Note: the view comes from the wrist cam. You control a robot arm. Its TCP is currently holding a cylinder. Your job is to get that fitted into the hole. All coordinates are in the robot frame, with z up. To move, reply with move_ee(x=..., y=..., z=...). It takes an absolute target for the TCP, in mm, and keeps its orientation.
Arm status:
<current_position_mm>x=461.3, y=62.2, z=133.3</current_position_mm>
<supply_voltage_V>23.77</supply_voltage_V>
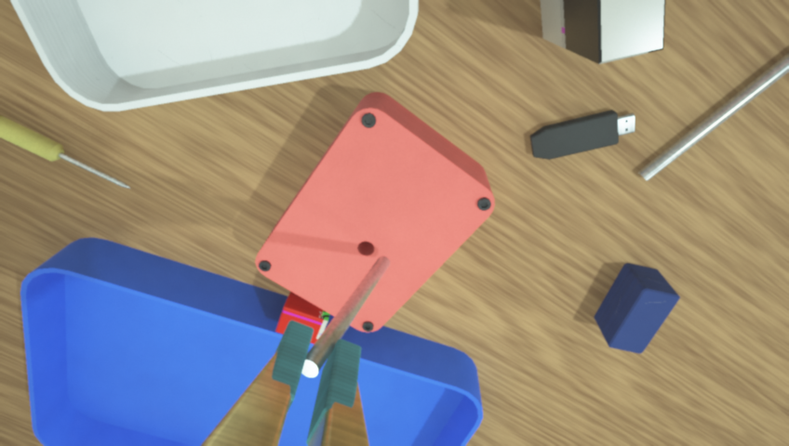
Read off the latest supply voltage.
23.77 V

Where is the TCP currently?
x=461.3, y=62.2, z=133.3

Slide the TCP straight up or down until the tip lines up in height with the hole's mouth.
move_ee(x=461.3, y=62.2, z=125.6)
